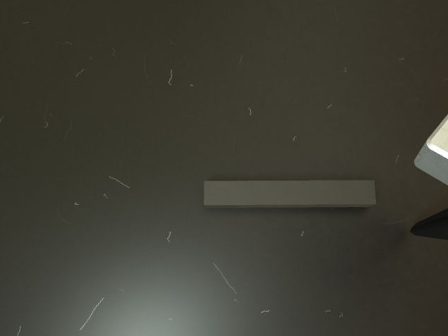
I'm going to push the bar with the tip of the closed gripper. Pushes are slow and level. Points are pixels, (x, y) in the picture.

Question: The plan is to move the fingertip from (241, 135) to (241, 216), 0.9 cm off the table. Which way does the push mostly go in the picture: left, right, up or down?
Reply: down

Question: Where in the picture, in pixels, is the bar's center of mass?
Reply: (288, 194)

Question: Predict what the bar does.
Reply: It slides, and turns counterclockwise by about 25° (seen from above).
